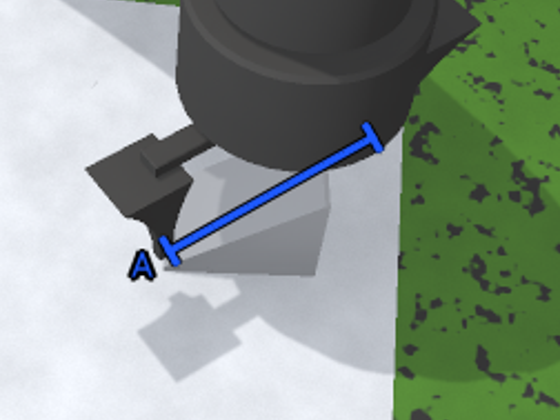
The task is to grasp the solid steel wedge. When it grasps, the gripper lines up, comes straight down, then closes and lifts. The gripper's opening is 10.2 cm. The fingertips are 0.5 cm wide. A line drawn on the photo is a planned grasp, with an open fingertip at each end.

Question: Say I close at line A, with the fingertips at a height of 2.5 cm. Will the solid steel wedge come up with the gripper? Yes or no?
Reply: No
